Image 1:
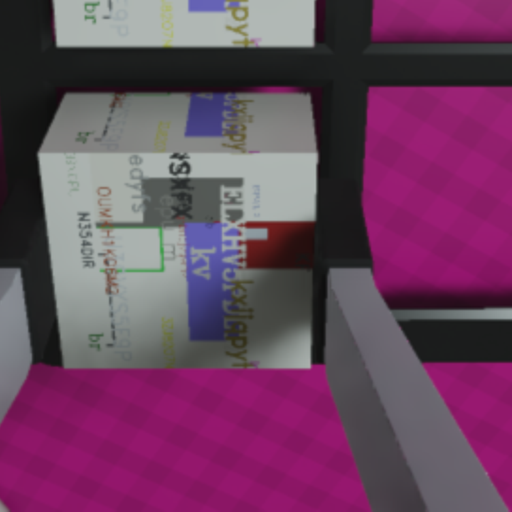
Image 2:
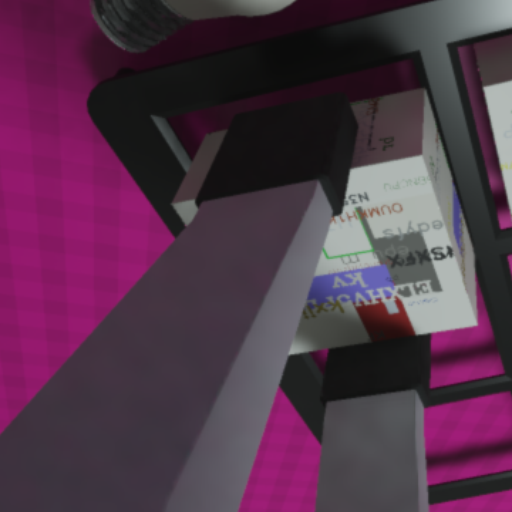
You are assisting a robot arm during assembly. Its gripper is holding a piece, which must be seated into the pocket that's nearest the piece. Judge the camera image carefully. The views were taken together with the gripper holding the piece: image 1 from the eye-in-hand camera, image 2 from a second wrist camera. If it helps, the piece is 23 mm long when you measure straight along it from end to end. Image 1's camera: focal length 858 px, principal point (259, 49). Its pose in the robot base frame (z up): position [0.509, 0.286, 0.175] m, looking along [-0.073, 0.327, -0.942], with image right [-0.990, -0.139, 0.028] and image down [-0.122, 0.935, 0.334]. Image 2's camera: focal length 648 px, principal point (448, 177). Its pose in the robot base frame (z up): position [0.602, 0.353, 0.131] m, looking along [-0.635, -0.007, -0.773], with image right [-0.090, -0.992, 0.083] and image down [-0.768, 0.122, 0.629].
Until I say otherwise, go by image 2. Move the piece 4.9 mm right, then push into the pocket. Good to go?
Not yet. That move goes the wrong way. Tilt the piece's rear end 4 degrees right, pivoting on its leading end. Move the piece 4.9 mm left. Then push it straight in.
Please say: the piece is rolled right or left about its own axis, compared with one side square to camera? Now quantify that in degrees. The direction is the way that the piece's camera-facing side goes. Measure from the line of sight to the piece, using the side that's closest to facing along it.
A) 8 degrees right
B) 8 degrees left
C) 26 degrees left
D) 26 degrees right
C
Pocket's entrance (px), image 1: (191, 207)
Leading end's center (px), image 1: (191, 196)
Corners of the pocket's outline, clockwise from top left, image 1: (54, 88), (323, 88), (314, 313), (71, 315)
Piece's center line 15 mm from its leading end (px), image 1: (186, 240)
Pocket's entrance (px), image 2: (329, 187)
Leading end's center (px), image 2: (350, 196)
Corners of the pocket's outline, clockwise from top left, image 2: (163, 120), (412, 60), (465, 241), (265, 285)
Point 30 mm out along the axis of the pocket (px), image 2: (321, 283)
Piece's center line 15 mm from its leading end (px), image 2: (342, 242)
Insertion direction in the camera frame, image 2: [-0.08, -0.63, 0.77]
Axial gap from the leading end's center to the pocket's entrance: 4.8 mm
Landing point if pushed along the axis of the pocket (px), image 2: (351, 183)
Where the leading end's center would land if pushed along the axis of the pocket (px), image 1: (192, 185)
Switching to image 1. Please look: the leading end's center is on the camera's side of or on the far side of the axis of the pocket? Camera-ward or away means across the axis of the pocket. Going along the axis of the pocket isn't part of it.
Camera's side
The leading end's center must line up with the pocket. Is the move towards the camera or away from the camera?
Away
